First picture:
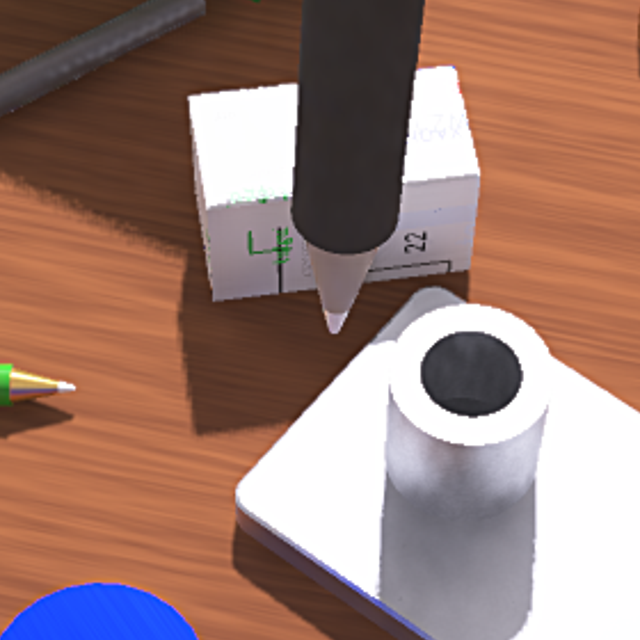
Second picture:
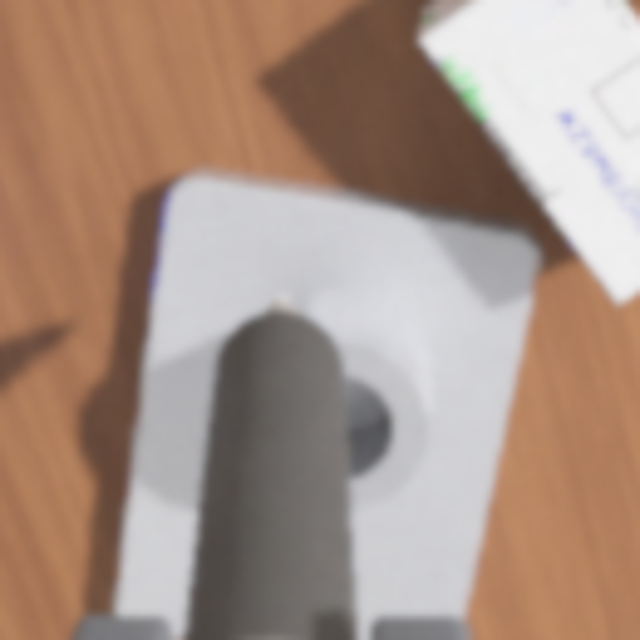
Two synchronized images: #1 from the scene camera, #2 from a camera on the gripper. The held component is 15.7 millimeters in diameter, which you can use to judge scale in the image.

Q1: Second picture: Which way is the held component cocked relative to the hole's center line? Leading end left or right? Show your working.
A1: Leading end at (282, 300)
50 mm back along its center line: (276, 441)
If it were straight, that would be at (241, 439)
The difference has a component of 35.2 px right
At about 9.05 px/mm, that's 35.2 / 9.05 = 3.9 mm
Its rear end leans asin(3.9 / 50) = 4° that way, so its leading end points left
So: Left

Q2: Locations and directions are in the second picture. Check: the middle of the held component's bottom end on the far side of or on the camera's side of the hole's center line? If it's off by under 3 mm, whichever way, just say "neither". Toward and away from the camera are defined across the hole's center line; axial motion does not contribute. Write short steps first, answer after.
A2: The second picture: leading end at (282, 300), hole at (336, 428)
The first picture: leading end at (334, 329), hole at (471, 373)
Let g be the gap along the axis, d the offset away from the second picture's camera, and s the offset to the right in the second picture
s ≈ -11.2 mm
In the second picture it looks -15.8 mm out along the axis: 0.37 g + 0.93 d + 0.05 s = -15.8
In the first picture it looks 4.2 mm out along the axis: 0.54 g - 0.46 d + 0.7 s = 4.2
Solving: g = 6.2 mm, d = -18.9 mm
So: Camera's side

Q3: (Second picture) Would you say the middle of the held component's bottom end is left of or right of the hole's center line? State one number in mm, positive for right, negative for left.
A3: -11.2
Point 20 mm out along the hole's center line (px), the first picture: (480, 300)
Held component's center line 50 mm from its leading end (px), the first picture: (354, 103)
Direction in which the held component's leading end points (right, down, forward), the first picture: [-0.05, 0.52, 0.85]
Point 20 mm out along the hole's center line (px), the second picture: (327, 484)
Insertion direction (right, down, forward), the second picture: [-0.02, -0.49, 0.87]
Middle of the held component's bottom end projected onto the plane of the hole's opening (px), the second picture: (286, 287)
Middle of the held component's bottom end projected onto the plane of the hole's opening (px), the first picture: (333, 351)
